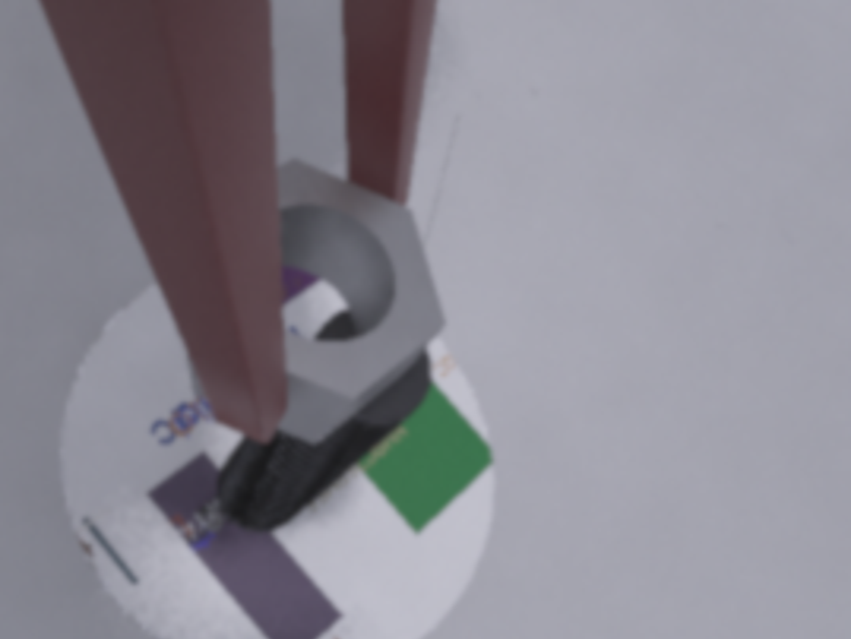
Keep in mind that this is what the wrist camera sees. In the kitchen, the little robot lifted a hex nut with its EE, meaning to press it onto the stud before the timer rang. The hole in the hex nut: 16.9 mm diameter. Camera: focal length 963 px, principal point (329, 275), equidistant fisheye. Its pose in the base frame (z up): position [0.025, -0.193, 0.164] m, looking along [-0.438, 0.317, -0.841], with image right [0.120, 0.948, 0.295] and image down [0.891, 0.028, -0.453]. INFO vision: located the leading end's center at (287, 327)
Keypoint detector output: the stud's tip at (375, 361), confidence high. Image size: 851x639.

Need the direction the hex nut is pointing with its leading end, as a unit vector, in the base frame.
[0.04, -0.01, -1.00]
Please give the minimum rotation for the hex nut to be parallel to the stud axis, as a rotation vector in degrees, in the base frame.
[1, 2, 0]
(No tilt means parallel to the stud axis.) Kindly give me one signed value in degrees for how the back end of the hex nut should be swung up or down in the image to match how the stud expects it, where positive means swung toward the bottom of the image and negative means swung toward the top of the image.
+2°
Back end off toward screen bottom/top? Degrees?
Toward screen top, 2°
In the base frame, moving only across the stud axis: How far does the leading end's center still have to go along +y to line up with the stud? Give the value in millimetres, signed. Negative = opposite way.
11
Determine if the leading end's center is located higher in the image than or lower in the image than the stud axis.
Higher
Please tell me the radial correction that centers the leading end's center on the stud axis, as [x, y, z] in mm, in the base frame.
[4.0, 10.7, 0.0]
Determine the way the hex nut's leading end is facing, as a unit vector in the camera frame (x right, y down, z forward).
[-0.30, 0.49, 0.82]
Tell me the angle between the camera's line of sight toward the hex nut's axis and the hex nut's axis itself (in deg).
31 deg
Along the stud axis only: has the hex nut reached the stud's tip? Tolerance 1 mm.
Yes
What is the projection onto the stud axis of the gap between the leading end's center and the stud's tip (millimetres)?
1 mm
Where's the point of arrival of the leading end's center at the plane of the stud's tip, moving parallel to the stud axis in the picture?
(286, 330)
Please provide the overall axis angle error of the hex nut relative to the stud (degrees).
3 deg
